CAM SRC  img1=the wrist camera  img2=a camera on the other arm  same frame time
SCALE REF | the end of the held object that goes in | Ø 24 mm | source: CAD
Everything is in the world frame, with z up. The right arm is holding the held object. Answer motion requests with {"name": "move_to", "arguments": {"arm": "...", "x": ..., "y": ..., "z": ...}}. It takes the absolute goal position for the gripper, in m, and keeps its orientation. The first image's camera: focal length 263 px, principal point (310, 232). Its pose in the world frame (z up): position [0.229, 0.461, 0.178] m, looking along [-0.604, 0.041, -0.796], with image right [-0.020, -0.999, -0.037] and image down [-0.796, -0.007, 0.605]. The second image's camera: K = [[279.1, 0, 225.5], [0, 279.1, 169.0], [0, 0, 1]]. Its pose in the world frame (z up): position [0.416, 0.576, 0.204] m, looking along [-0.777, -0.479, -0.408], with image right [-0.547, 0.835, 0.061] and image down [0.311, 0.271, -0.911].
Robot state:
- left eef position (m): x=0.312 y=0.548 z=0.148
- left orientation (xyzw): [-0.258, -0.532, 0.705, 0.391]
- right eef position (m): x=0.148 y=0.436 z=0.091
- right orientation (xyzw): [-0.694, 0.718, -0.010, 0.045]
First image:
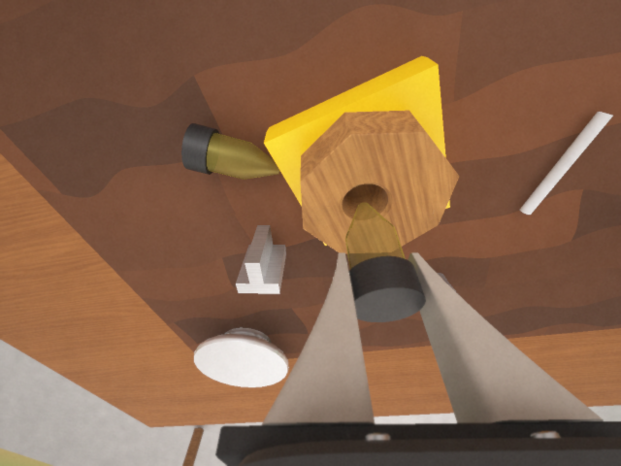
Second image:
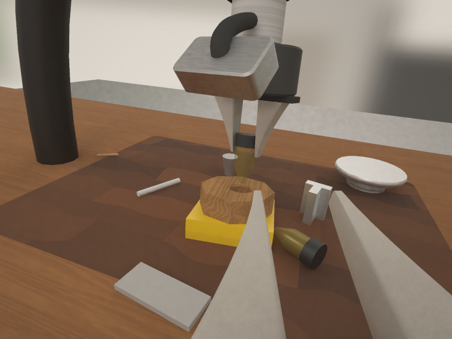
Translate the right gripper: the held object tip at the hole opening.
{"name": "move_to", "arguments": {"arm": "right", "x": 0.142, "y": 0.433, "z": 0.081}}

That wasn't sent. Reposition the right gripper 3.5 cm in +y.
{"name": "move_to", "arguments": {"arm": "right", "x": 0.148, "y": 0.471, "z": 0.091}}

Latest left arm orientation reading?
[-0.258, -0.532, 0.705, 0.391]
